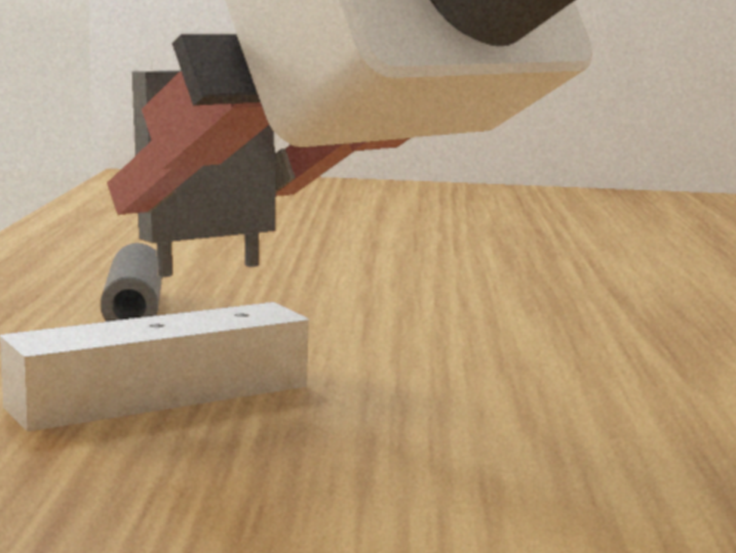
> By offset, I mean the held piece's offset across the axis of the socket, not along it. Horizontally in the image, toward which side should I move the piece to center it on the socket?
The left.
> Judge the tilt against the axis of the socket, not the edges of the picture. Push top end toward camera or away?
toward
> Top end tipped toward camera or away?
away
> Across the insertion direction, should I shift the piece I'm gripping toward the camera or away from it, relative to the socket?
I should shift it away from the camera.
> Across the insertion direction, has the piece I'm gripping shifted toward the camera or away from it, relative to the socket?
It has shifted toward the camera.
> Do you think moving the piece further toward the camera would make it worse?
Yes
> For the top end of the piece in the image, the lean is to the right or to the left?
left
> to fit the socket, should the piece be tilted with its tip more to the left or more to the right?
left
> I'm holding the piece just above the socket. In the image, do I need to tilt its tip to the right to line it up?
No
